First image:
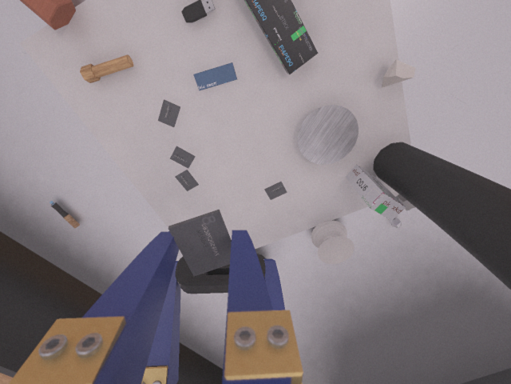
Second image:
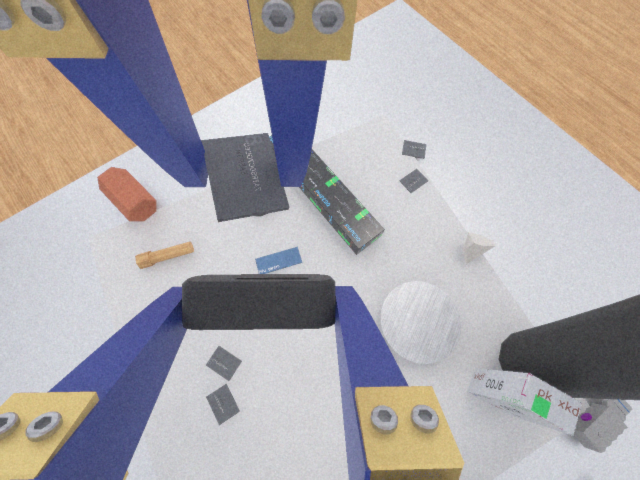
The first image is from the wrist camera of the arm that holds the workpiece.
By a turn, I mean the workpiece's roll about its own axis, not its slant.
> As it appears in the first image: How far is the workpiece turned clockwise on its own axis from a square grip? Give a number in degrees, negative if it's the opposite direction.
-9
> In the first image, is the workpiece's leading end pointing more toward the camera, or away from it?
Away
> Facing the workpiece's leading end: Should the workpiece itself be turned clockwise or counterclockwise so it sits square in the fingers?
Counterclockwise
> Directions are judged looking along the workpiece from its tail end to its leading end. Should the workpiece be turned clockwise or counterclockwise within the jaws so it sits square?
Clockwise
